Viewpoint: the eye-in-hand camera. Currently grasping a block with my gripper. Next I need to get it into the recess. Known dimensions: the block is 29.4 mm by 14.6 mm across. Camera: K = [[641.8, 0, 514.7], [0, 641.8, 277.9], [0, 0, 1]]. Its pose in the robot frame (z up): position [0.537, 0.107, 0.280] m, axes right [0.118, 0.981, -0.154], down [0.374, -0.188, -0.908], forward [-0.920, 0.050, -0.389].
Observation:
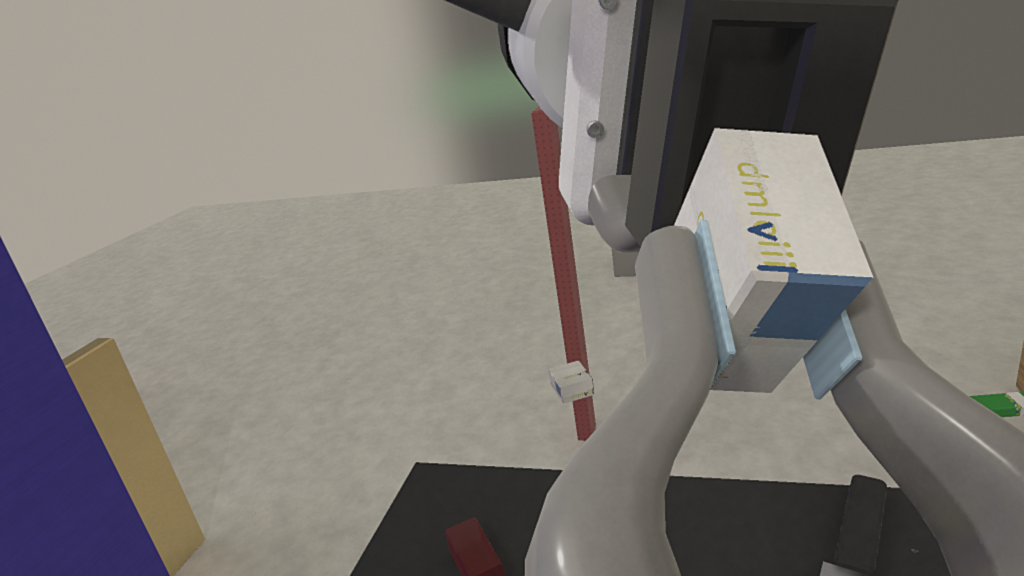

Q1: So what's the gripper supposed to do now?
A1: Swing the block's rear end 7.7 deg right and 25.8 deg up in the image, pivoting on its leading end. Move the block 8.1 mm right and 8.4 mm up in the image. Then slide it straight in.

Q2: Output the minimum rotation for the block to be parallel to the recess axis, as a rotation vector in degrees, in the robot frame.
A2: [1, -24, 11]

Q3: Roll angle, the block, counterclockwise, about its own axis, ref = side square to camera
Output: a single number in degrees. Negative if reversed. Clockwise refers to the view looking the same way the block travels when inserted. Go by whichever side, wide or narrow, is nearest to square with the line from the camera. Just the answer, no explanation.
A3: -28.2

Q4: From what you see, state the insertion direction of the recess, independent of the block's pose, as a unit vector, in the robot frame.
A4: [-1.00, 0.00, 0.10]

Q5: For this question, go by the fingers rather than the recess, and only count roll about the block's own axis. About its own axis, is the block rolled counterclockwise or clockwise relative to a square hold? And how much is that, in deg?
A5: 0.5 deg clockwise

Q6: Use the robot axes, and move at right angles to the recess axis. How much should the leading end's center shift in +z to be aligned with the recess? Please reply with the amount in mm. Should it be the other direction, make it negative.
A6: 7.2

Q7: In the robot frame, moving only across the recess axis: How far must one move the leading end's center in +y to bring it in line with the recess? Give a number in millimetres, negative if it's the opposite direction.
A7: 9.2
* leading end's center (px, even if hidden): [728, 200]
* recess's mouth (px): [744, 122]
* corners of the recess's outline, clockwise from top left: [717, 26], [809, 29], [768, 205], [686, 206]
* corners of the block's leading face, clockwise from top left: [717, 129], [807, 135], [737, 257], [665, 252]
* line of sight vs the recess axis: 30.2 deg
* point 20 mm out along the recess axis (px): [805, 156]
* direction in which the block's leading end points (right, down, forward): [0.01, -0.80, 0.59]
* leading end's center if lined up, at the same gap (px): [787, 146]
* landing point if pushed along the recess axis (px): [693, 171]
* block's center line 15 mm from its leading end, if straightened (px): [775, 239]
